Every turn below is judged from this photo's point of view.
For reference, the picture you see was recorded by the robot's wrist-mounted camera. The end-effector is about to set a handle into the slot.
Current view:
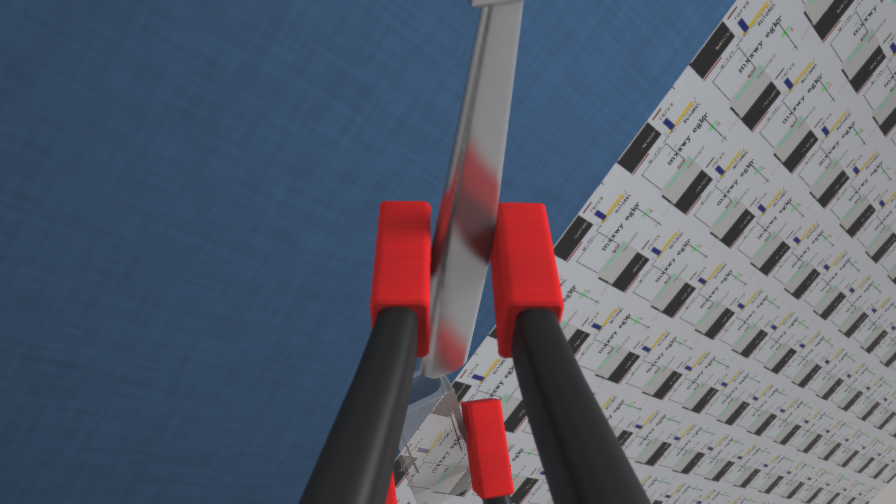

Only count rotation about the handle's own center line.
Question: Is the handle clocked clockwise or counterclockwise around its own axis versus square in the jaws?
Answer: Counterclockwise
